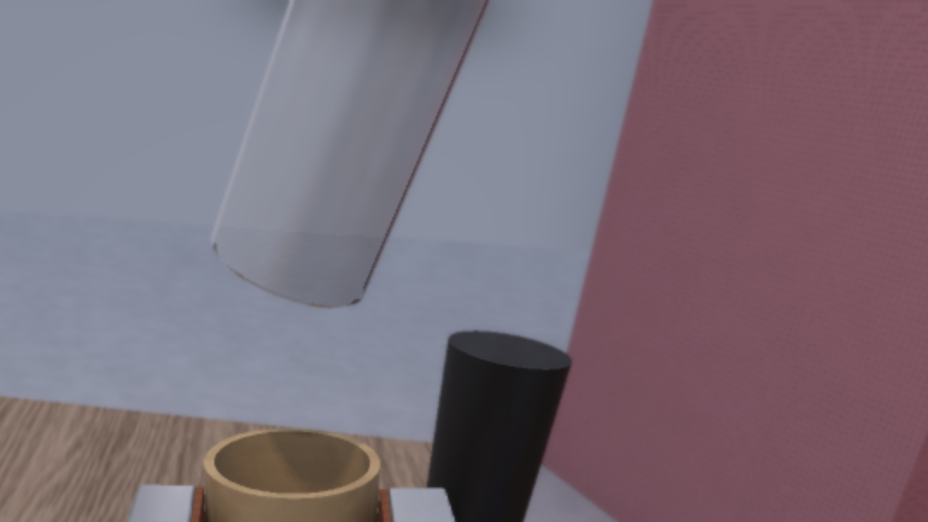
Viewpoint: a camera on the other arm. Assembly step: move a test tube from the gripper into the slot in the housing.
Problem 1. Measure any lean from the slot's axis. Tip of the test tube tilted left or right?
Left

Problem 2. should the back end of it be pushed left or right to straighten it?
left

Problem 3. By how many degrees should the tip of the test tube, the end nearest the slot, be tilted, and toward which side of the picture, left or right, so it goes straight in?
19° to the right

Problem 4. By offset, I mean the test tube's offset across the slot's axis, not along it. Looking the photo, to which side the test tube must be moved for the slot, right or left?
Right

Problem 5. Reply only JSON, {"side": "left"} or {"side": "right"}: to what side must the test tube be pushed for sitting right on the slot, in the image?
{"side": "right"}

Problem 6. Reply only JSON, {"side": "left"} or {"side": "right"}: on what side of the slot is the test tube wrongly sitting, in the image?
{"side": "left"}

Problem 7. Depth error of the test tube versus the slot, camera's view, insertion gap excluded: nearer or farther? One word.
farther

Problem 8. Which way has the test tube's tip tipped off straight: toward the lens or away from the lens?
Away from the lens, by 9°.
